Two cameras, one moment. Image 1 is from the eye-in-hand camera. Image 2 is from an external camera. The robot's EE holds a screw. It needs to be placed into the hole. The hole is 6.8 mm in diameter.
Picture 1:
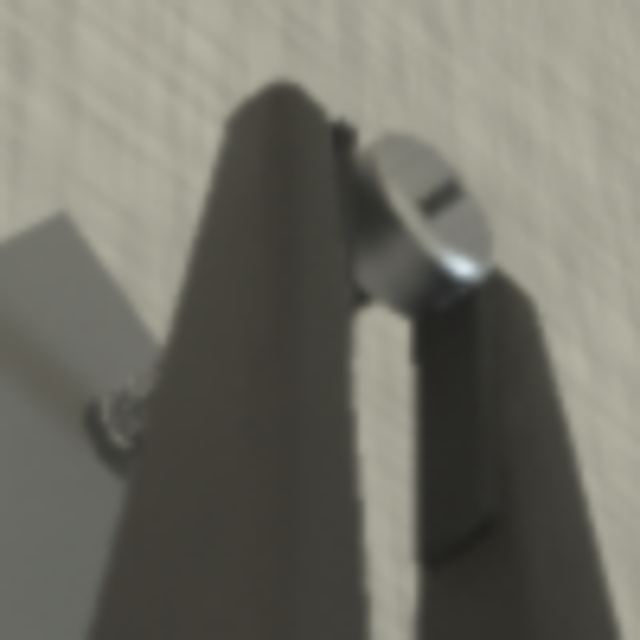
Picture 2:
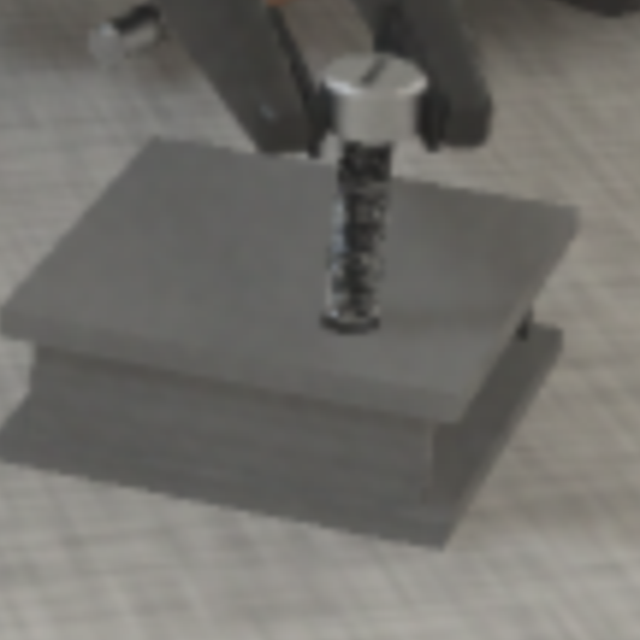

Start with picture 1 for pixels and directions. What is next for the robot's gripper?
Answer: It's lined up and straight, so slide it straight in.
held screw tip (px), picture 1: [131, 432]
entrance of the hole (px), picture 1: [119, 442]
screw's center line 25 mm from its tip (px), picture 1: [398, 230]
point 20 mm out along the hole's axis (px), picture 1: [331, 283]
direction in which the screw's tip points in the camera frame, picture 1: [-0.73, 0.60, 0.32]
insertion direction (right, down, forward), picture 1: [-0.73, 0.60, 0.32]
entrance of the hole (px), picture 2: [349, 321]
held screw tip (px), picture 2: [350, 311]
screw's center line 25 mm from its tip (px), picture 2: [370, 104]
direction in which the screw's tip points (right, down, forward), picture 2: [-0.01, 0.82, 0.57]
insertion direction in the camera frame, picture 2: [0.00, 0.82, 0.57]
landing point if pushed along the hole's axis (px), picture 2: [349, 321]
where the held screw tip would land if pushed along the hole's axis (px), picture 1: [118, 441]
